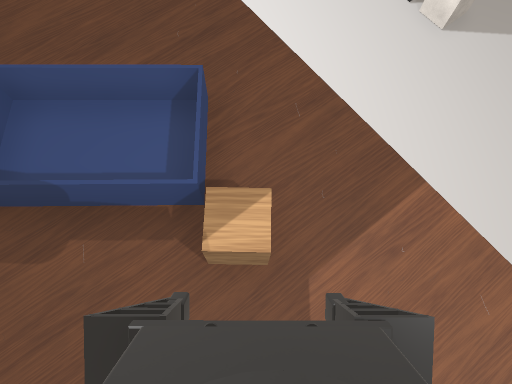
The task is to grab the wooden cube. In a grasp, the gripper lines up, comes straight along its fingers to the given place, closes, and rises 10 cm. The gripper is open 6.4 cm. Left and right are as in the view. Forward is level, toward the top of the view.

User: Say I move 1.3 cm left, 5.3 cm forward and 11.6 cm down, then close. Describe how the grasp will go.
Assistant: It's held firmly, and lifts cleanly.
